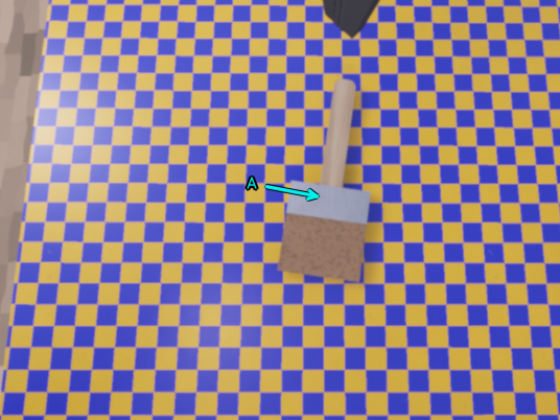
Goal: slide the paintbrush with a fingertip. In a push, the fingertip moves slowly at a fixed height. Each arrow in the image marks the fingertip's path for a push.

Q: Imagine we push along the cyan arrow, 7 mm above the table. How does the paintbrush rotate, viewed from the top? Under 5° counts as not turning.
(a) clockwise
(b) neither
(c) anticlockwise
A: b

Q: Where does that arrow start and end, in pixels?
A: From (266, 186) to (316, 196)
